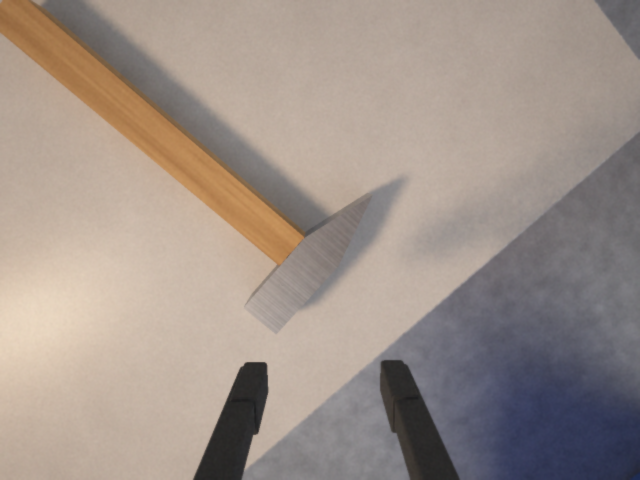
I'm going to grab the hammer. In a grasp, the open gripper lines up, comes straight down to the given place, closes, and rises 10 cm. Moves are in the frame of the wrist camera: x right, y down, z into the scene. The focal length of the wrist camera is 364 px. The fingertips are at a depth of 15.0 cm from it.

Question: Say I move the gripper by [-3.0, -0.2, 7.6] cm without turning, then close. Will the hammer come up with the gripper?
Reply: No.
